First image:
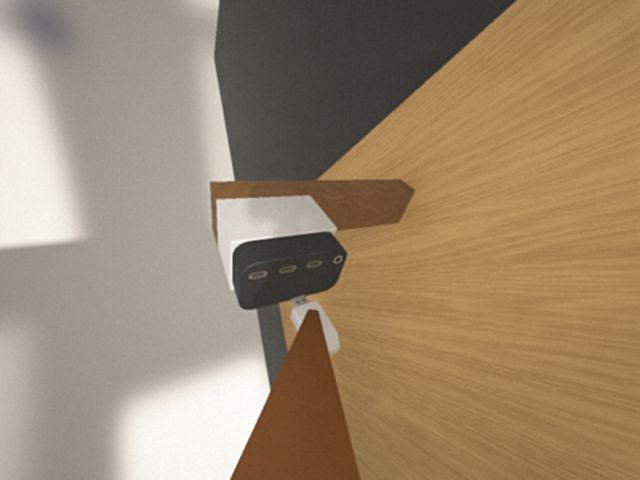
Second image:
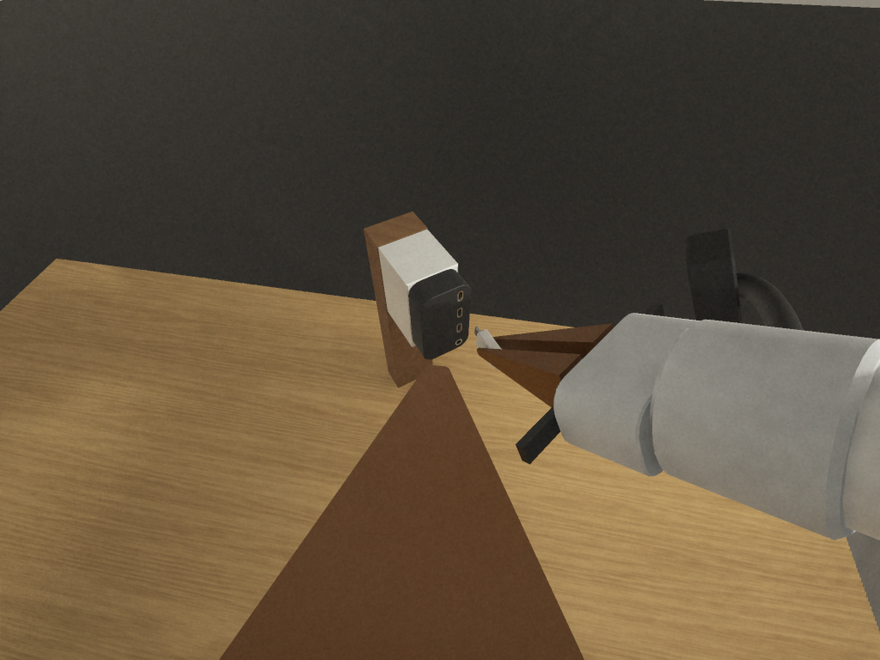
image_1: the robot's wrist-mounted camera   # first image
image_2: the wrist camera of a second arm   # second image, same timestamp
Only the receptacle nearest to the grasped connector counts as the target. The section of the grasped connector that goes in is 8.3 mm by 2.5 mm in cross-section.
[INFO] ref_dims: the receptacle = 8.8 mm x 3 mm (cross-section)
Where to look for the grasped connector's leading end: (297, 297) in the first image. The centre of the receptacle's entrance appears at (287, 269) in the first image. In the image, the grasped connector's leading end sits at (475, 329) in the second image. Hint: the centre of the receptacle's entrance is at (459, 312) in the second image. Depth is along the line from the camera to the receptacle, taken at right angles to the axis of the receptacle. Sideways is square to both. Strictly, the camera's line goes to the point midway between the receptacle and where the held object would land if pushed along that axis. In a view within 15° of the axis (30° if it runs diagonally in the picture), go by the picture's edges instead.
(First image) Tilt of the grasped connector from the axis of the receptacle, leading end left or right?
left

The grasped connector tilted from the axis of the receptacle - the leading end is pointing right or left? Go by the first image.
left

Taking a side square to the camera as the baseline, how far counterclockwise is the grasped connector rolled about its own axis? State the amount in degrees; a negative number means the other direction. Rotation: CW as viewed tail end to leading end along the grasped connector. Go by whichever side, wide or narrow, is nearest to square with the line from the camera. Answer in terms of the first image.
-26.7

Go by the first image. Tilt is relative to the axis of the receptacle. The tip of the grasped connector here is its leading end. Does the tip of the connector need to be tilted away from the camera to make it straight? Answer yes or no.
yes

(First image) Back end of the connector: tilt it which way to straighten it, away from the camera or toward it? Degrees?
Toward the camera, 2.9°

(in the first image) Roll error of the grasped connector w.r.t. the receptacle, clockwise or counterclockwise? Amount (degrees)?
0.0°

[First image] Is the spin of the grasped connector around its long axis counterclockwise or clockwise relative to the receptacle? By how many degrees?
0.0°
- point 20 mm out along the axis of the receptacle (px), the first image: (301, 294)
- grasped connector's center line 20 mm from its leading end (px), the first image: (315, 329)
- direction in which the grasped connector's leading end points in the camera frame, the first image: [-0.50, -0.63, 0.60]
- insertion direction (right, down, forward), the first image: [-0.44, -0.62, 0.65]
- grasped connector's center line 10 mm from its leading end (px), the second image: (483, 339)
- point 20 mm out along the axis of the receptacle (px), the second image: (474, 330)
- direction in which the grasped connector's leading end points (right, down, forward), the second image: [-0.48, -0.72, 0.51]
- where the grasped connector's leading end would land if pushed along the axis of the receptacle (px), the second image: (460, 310)
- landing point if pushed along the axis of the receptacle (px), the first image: (283, 269)
